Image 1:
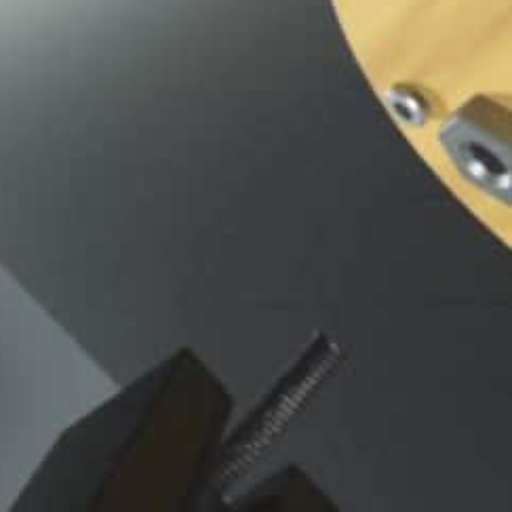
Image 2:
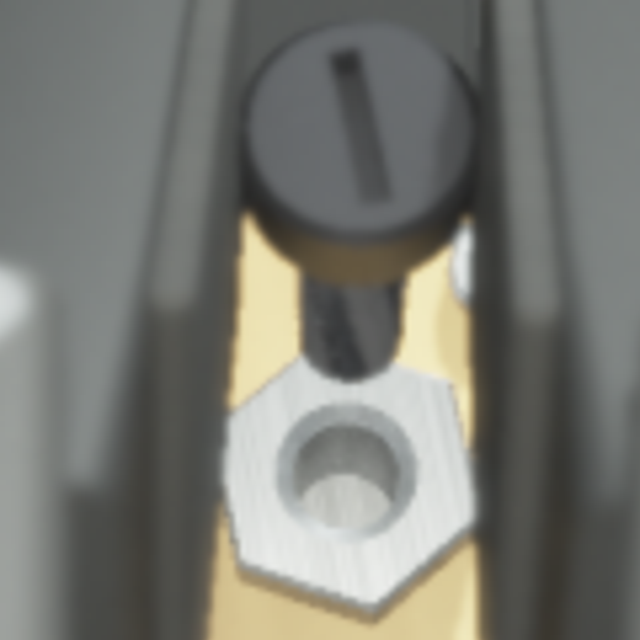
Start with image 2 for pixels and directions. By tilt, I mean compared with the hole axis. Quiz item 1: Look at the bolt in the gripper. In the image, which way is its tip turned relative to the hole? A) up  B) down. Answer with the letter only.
B
